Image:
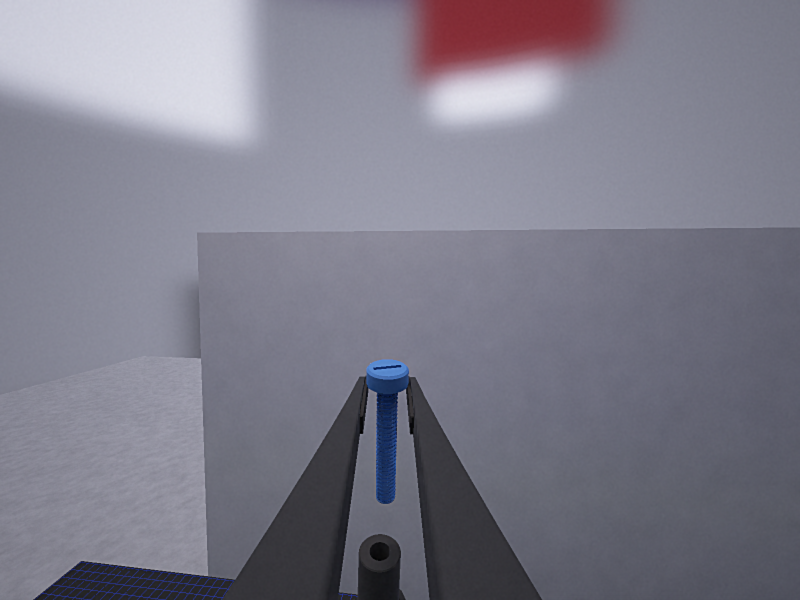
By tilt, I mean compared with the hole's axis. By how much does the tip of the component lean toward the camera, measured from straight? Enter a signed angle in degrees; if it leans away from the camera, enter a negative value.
-6°
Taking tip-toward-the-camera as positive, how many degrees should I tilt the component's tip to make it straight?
6 degrees
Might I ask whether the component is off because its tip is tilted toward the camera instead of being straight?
No
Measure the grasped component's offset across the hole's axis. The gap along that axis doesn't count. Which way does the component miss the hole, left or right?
right
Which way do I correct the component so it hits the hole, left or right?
left
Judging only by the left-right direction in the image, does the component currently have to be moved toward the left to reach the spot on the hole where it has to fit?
Yes
